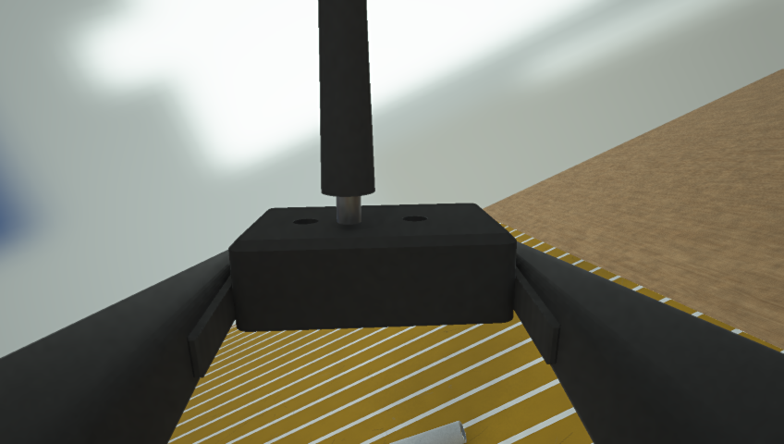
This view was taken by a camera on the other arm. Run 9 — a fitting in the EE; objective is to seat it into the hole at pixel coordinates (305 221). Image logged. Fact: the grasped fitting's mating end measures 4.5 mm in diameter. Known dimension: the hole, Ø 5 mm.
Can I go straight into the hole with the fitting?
No. Shift the fitting 8.1 mm left and 7.3 mm farther from the camera. Then slide it straight in.
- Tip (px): (349, 221)
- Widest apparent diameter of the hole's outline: 26 px
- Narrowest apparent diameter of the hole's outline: 6 px
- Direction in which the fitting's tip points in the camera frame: [0.01, 0.97, 0.26]
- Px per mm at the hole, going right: 5.2
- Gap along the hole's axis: 1.1 mm
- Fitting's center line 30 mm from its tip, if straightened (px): (342, 48)
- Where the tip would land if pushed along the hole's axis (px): (349, 227)
